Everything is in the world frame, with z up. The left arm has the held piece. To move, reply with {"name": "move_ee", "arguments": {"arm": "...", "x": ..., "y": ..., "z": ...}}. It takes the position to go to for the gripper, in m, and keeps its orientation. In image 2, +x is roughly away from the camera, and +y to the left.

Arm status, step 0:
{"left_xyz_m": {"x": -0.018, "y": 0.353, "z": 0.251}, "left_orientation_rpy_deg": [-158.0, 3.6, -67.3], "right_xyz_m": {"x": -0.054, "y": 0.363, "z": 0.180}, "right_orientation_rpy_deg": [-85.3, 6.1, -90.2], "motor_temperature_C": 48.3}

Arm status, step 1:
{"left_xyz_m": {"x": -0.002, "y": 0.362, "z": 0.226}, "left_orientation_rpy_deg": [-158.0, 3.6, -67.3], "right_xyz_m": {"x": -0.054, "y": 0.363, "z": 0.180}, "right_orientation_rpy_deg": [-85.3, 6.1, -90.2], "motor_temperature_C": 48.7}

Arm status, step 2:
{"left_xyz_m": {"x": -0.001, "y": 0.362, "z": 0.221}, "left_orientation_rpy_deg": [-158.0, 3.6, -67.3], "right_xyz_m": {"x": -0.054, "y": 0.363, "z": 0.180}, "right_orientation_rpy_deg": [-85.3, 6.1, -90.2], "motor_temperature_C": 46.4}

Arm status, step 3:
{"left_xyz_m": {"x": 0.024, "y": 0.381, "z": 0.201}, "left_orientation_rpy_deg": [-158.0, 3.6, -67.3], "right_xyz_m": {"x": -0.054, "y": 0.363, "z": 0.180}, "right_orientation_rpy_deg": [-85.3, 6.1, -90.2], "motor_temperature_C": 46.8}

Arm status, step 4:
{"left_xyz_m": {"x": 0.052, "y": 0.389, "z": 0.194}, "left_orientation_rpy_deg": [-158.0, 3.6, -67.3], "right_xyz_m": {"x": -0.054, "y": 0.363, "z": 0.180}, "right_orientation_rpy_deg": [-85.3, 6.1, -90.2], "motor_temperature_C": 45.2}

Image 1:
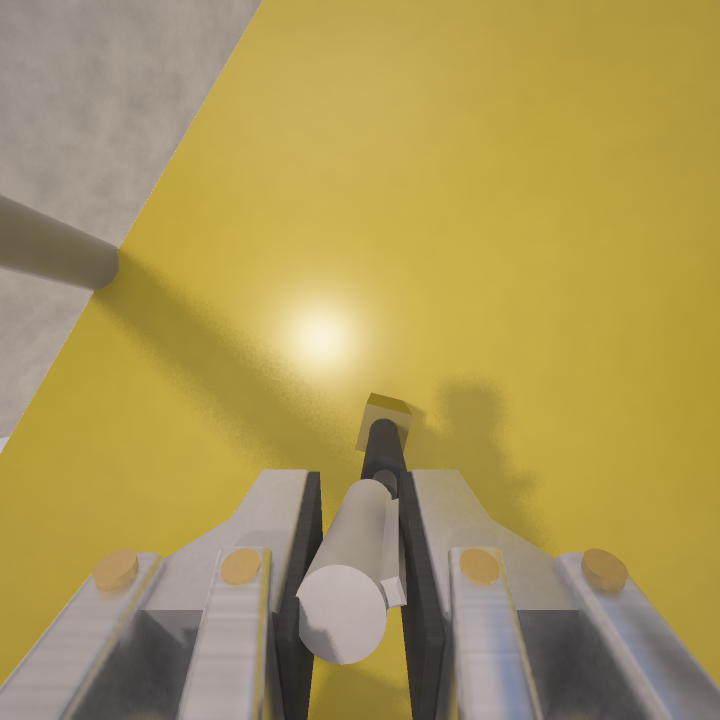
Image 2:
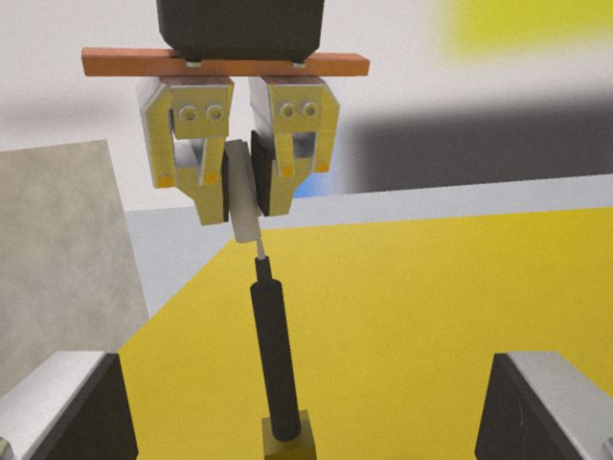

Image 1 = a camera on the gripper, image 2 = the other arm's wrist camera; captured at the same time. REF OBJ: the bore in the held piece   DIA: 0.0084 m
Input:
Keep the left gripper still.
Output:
{"name": "move_ee", "arguments": {"arm": "left", "x": 0.052, "y": 0.389, "z": 0.194}}
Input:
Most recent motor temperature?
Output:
45.2 C
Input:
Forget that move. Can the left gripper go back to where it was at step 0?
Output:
{"name": "move_ee", "arguments": {"arm": "left", "x": -0.018, "y": 0.353, "z": 0.251}}
